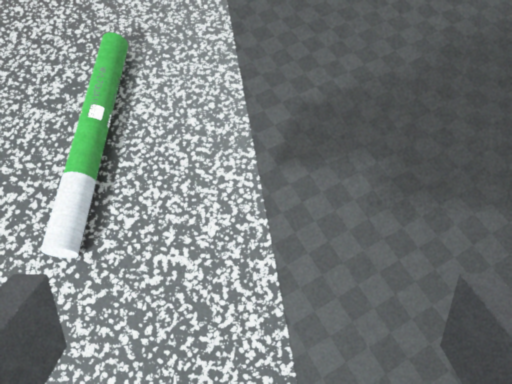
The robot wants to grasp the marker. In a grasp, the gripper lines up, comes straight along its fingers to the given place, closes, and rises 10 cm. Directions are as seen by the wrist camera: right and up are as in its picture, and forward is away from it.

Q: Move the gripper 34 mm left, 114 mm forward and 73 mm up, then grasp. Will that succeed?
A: No.
